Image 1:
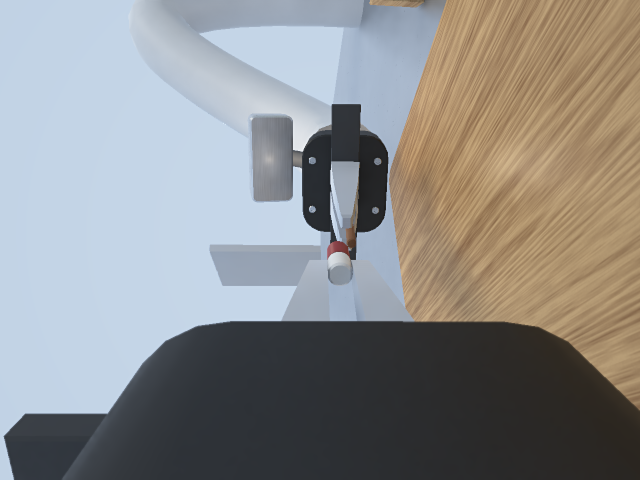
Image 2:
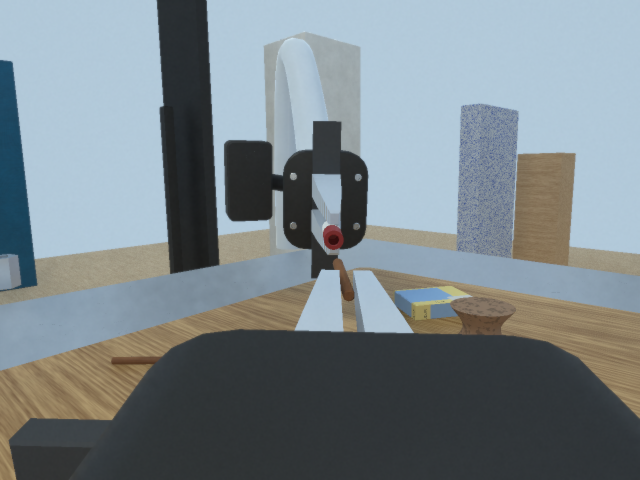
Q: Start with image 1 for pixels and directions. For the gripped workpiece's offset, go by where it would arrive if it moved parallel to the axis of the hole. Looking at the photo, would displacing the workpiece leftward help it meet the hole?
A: Yes
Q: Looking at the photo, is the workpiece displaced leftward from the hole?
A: No
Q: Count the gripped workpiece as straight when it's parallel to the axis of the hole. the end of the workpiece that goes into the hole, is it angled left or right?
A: left
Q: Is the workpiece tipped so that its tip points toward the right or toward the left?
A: Its tip points toward the left.
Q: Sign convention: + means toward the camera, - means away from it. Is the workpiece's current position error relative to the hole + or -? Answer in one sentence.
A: The error is -.
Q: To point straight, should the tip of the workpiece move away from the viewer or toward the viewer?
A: away
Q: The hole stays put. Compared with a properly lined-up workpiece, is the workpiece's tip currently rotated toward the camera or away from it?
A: The tip is rotated 2.8° toward the camera.
